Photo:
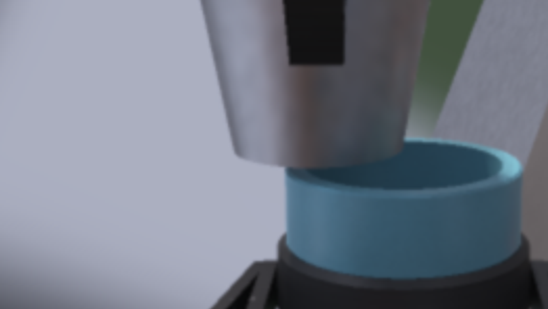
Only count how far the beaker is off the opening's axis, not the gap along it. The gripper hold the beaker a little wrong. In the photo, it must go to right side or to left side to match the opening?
Right side

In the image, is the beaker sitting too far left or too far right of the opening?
Left

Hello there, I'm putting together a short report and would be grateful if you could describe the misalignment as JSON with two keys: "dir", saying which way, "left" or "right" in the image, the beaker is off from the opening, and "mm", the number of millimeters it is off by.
{"dir": "left", "mm": 13}
